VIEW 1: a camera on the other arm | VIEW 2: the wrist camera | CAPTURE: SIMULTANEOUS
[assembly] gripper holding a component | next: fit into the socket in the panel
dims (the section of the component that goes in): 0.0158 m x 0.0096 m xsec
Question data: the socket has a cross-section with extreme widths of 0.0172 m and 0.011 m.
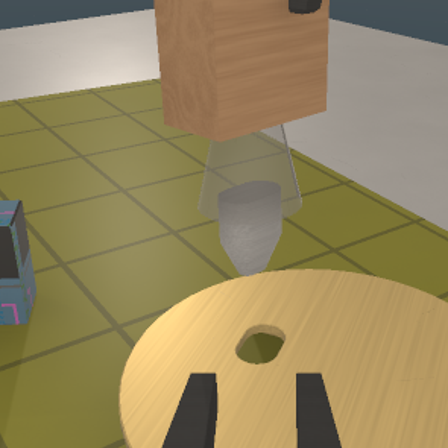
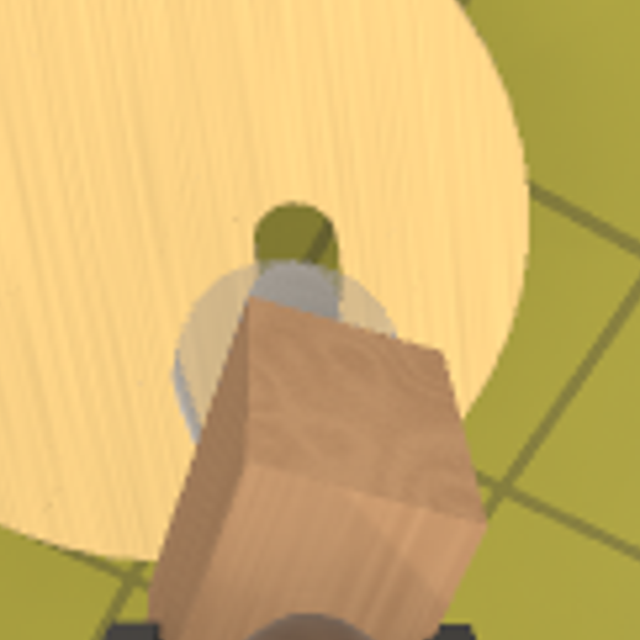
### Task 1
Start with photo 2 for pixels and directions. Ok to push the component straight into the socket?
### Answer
No. Swing the component's back end 4° left, pivoting on its tip. Turn it 26° counterclockwise, as seen from its back end. Move the component 1.4 mm right and 7.3 mm away from the camera. Then push it straight in.
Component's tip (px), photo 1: (252, 269)
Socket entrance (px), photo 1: (261, 343)
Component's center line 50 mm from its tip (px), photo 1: (246, 51)
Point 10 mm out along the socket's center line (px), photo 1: (262, 312)
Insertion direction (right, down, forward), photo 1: [-0.05, 0.86, 0.51]
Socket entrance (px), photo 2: (297, 265)
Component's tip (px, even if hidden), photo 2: (282, 295)
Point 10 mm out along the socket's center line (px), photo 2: (294, 295)
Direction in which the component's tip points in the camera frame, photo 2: [-0.06, -0.49, 0.87]
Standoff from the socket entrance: 27.1 mm
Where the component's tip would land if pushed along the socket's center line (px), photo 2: (294, 211)
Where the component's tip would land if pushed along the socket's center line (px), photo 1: (249, 359)
